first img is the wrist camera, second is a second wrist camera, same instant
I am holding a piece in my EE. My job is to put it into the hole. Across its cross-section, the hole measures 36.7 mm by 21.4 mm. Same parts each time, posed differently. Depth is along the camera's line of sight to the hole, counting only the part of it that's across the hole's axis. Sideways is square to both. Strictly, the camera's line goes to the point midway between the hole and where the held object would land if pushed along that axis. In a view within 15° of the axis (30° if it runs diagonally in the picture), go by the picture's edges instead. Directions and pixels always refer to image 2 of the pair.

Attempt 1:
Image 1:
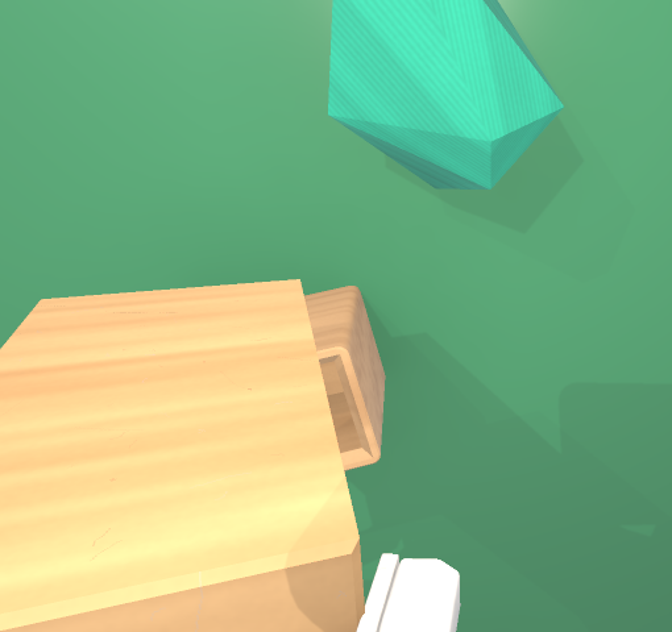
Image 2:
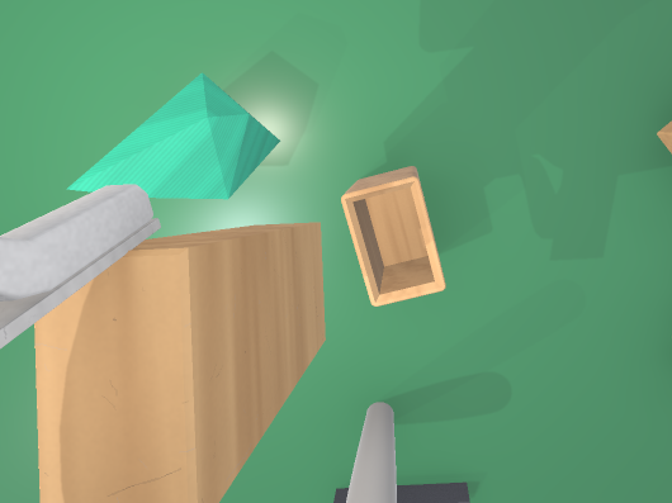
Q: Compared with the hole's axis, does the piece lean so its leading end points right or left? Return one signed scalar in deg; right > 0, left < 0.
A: 5
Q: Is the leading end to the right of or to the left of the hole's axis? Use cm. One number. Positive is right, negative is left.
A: -2.6
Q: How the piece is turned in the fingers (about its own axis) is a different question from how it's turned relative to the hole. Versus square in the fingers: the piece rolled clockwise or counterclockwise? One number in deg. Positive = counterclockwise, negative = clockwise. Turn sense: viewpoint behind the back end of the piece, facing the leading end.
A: 0
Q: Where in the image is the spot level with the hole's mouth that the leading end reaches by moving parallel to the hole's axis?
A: [311, 254]
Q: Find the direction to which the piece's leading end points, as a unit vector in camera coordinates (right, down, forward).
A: [0.02, 0.01, 1.00]

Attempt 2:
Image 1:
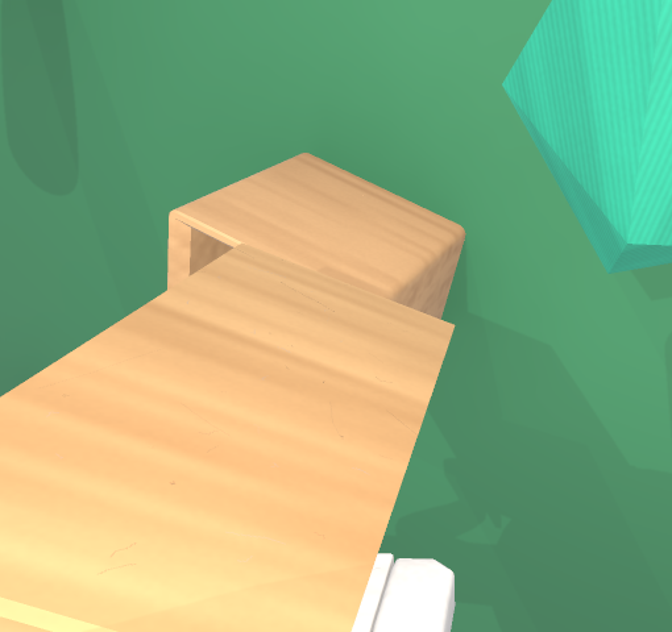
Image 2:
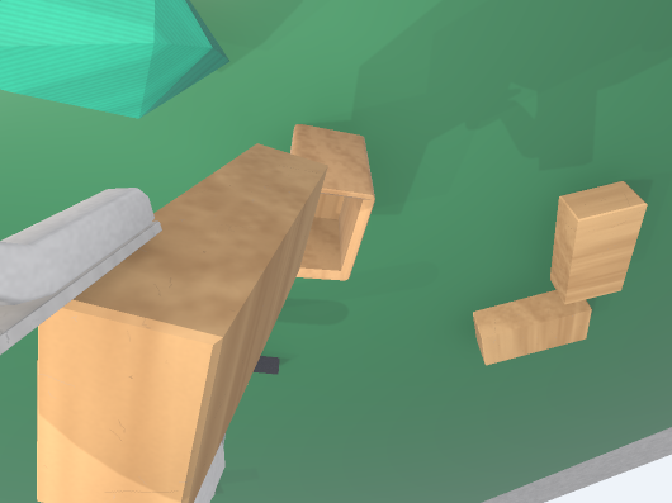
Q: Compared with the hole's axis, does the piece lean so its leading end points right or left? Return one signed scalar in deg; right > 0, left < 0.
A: 12
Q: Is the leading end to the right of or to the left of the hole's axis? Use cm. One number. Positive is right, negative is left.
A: -1.3
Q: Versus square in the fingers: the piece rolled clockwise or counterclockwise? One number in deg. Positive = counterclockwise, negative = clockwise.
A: -21
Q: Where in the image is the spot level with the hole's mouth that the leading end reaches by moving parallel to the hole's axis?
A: [283, 183]
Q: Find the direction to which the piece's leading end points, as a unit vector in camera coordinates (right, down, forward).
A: [-0.01, -0.36, 0.93]

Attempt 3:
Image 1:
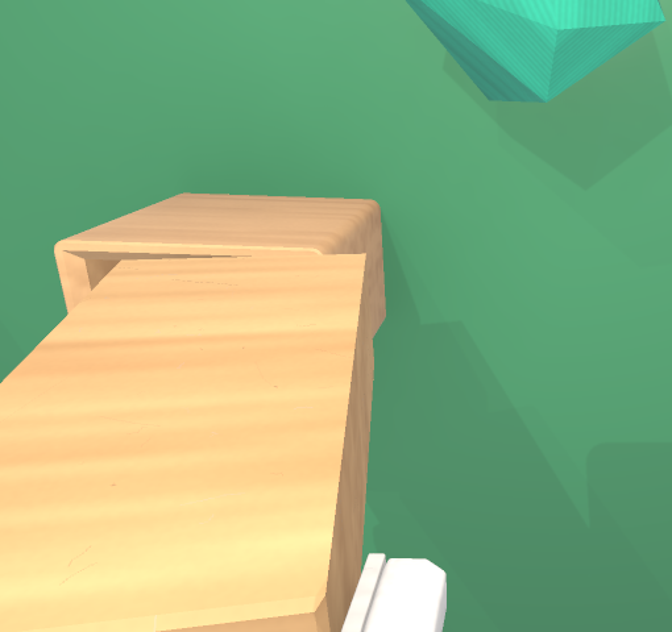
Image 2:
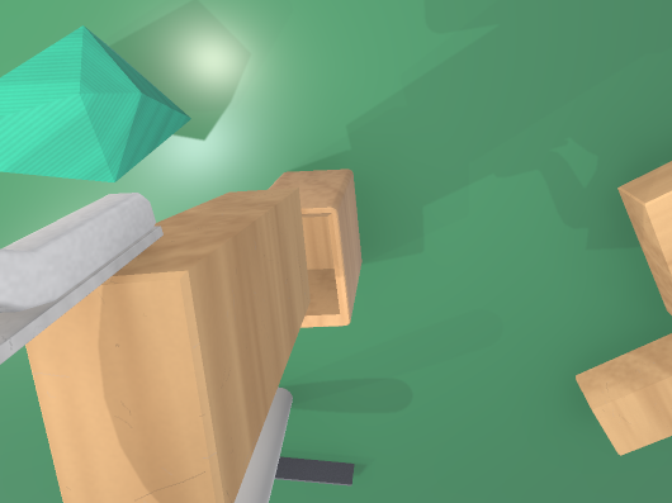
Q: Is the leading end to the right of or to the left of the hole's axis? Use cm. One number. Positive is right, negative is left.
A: -1.1
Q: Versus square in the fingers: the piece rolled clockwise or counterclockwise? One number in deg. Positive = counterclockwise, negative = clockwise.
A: 0
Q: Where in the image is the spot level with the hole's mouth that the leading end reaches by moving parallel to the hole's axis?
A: [277, 238]
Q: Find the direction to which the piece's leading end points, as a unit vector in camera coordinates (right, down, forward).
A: [-0.08, -0.17, 0.98]

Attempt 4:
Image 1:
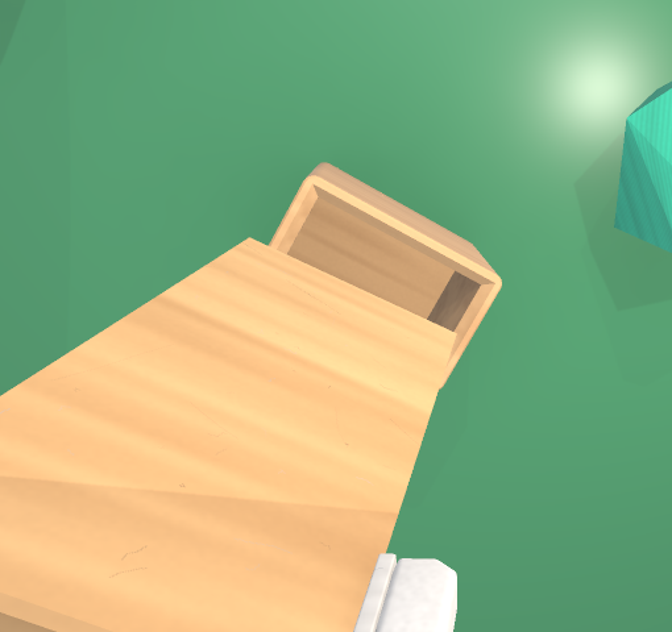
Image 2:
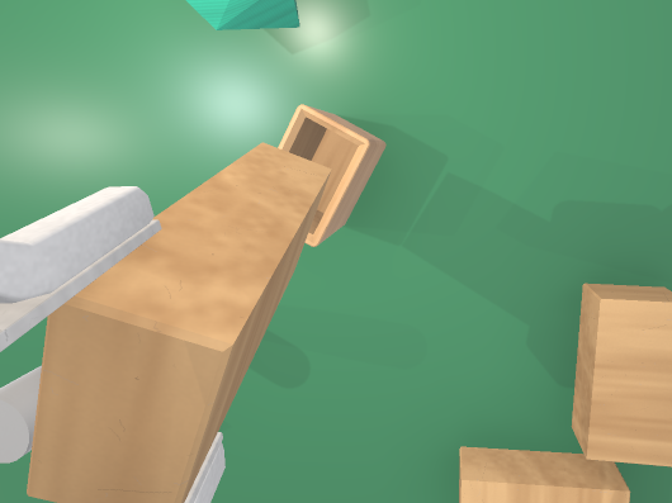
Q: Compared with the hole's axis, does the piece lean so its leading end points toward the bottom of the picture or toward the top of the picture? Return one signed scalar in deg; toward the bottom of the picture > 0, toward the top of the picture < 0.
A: -15
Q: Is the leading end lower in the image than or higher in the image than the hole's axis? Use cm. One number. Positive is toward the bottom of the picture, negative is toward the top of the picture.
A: 0.7
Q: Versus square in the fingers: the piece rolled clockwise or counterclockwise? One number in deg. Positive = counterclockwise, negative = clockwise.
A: -25
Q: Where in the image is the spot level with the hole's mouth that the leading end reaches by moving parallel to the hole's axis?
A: [311, 197]
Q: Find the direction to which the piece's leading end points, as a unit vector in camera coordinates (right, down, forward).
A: [-0.01, -0.36, 0.93]

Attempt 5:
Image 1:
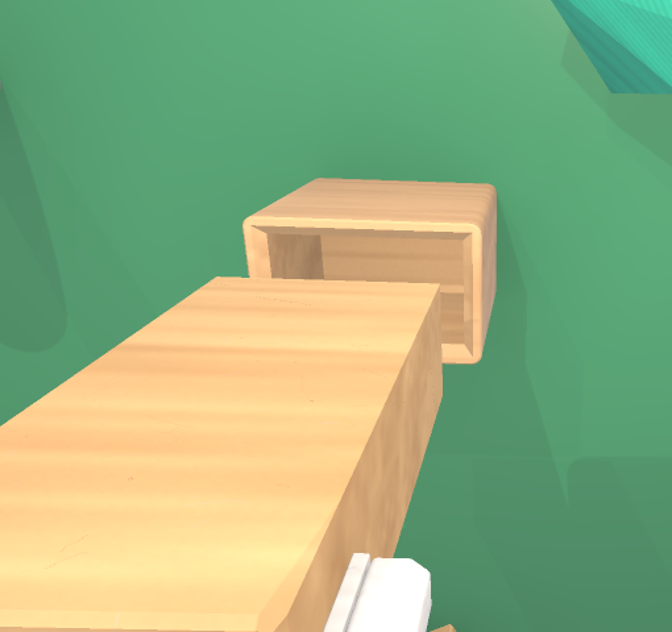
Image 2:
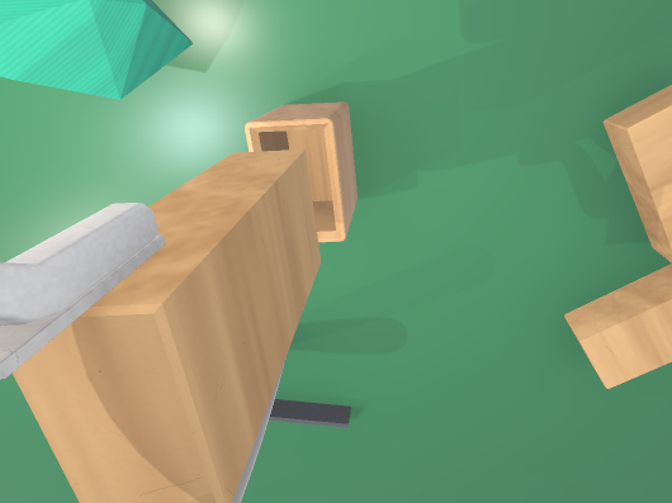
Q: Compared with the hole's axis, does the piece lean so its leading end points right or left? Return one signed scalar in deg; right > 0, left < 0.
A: 0
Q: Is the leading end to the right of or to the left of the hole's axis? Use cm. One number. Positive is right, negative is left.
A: 0.0
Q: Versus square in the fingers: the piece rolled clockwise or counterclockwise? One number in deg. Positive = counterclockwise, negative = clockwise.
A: 0
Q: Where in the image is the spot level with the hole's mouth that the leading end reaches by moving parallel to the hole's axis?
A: [297, 185]
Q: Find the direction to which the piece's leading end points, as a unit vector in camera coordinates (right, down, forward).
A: [-0.01, -0.36, 0.93]
